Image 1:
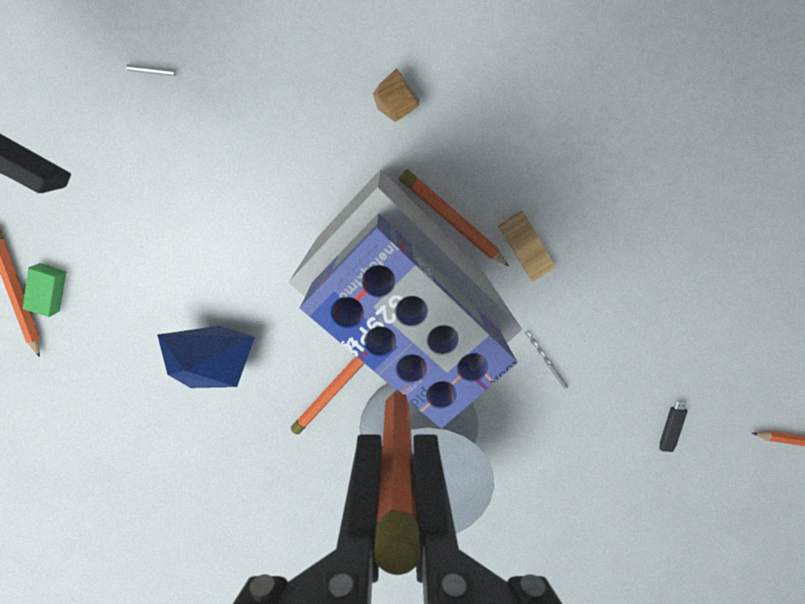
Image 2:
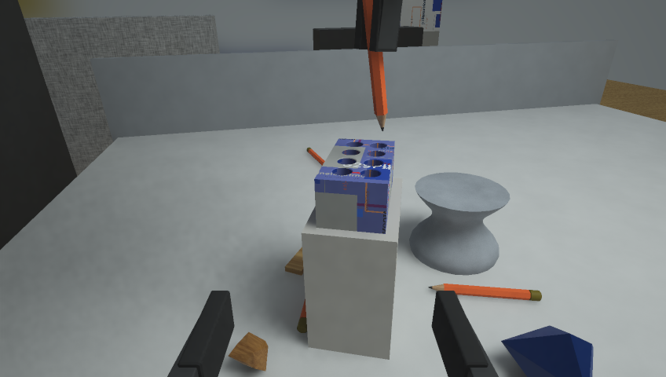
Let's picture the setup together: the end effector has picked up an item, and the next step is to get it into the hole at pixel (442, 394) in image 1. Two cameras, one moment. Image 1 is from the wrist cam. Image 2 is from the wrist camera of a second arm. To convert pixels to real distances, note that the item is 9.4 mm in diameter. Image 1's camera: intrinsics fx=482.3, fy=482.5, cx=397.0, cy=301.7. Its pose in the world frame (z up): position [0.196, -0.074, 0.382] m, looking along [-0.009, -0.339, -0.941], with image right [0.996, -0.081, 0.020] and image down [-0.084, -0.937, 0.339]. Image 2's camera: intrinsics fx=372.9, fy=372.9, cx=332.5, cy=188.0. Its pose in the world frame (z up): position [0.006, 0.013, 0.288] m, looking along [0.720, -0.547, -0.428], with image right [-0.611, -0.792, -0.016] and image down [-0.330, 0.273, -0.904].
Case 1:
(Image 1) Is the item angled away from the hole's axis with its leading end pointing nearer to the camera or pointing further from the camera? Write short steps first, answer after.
If it were straight, the item would be seen about 30° from end-on
It's seen about 20° from end-on
Its rear end leans 30 - 20 = 10° nearer to the camera, so its leading end points further from the camera
So: Further
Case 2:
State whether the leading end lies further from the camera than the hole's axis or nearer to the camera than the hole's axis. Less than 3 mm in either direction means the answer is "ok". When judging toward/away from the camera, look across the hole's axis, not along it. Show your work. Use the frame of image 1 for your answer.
Image 1: leading end at (397, 390), hole at (442, 394)
Image 2: leading end at (382, 131), hole at (378, 145)
Let g be the gap along the axis, d the offset away from image 1's camera, and s the offset to the right in image 1
s ≈ -18.7 mm
In image 1 it looks -5.0 mm out along the axis: 0.52 g + 0.85 d + 0.07 s = -5.0
In image 2 it looks 10.2 mm out along the axis: 0.95 g + 0.24 d + 0.22 s = 10.2
Solving: g = 19.1 mm, d = -16.0 mm
So: Nearer
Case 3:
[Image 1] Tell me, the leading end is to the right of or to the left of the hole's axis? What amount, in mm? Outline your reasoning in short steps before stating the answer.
Leading end at (397, 390), hole at (442, 394)
Gap along the axis ≈ 19.0 mm
Pushed straight in, it lands at (396, 368)
Its miss has a component of 41.9 px to the left
Scale that way ≈ 2.24 px/mm
Offset = 41.9 / 2.24 = 18.7 mm
So: Left, 18.7 mm
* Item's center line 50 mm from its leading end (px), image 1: (397, 447)
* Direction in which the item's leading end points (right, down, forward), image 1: [0.00, -0.16, 0.99]
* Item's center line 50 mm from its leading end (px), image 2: (376, 60)
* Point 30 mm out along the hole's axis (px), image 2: (379, 107)
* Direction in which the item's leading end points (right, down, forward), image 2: [0.16, 0.84, 0.52]
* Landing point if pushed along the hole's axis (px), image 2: (381, 155)
